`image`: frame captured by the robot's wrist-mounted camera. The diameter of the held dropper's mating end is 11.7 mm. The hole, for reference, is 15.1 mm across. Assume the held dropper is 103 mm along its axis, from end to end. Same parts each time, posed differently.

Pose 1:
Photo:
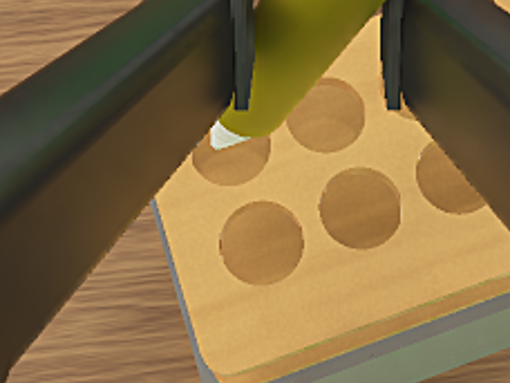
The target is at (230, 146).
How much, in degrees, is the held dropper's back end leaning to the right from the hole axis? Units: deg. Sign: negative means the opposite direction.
+16
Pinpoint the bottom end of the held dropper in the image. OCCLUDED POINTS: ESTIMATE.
(217, 142)
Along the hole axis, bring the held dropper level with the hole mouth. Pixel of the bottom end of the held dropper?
(222, 159)

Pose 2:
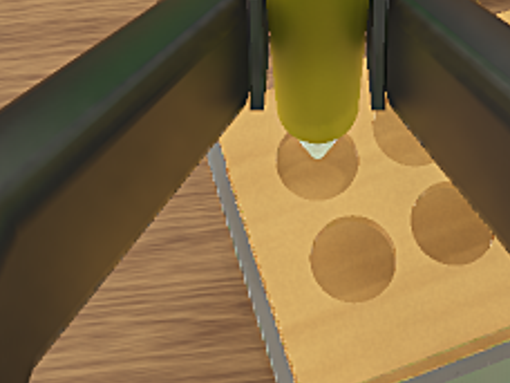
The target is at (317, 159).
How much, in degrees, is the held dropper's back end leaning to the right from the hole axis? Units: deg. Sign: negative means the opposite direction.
0
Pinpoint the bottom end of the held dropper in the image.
(317, 152)
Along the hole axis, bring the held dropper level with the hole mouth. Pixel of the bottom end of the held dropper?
(317, 159)

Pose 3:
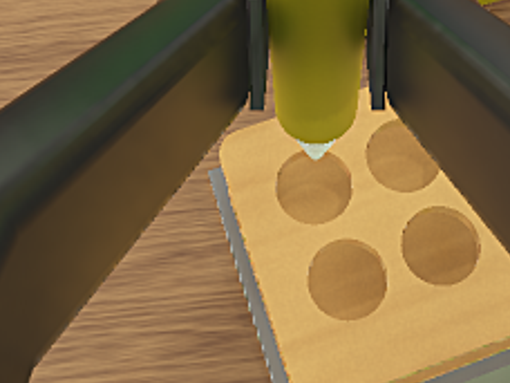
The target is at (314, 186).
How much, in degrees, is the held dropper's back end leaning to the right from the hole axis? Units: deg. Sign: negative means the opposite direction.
0
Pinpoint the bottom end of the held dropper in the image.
(315, 153)
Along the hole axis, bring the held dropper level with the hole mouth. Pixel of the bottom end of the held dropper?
(315, 185)

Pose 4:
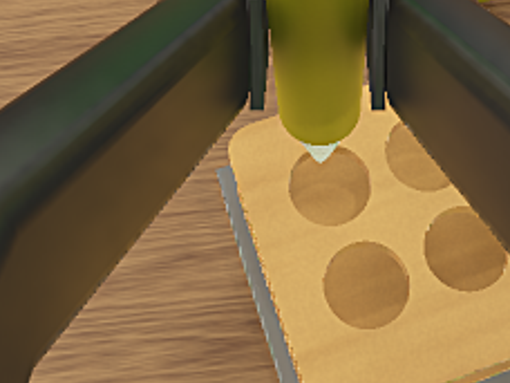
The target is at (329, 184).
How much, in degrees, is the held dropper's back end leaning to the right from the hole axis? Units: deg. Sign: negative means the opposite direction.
0
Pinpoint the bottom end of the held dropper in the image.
(320, 155)
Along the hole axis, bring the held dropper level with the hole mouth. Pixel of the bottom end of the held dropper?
(320, 166)

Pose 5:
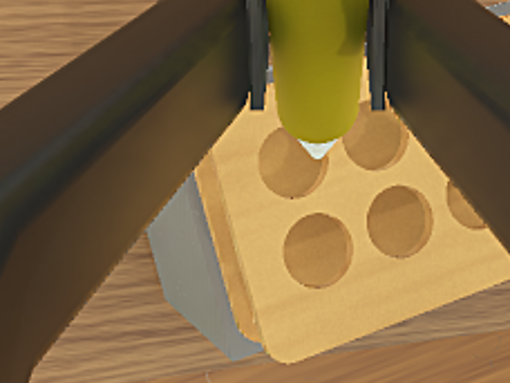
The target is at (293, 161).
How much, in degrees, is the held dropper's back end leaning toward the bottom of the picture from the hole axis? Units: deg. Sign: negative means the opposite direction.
-18
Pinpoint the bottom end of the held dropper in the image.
(317, 152)
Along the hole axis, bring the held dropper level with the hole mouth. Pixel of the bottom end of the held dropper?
(274, 150)

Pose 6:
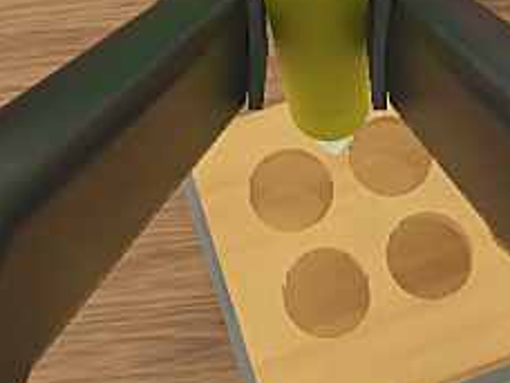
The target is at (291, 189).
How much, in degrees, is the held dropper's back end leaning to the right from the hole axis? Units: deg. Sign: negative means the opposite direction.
-3
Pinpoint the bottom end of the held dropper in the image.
(334, 148)
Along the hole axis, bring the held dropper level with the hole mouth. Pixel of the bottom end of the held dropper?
(334, 152)

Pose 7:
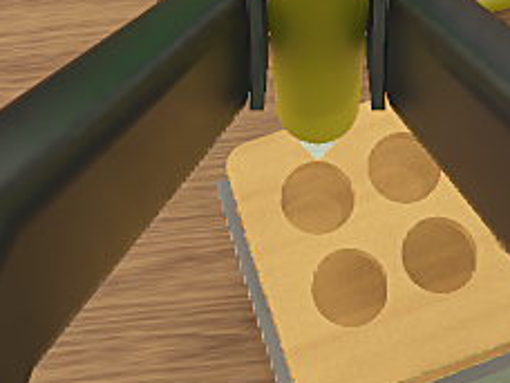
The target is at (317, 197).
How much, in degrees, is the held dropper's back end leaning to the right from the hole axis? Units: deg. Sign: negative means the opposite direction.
0
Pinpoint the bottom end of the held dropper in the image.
(317, 152)
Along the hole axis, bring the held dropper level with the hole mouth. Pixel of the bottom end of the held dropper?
(317, 197)

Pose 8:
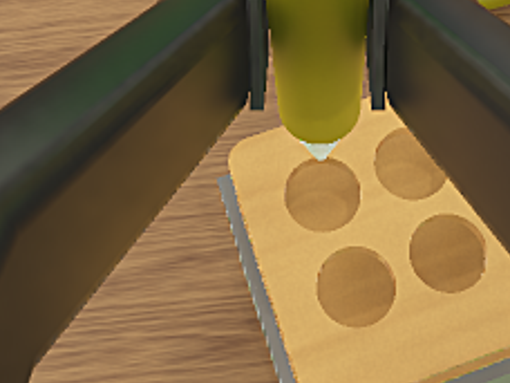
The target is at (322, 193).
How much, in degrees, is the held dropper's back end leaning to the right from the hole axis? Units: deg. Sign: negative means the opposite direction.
0
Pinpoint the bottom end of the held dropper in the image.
(320, 153)
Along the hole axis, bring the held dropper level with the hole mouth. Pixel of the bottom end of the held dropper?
(320, 189)
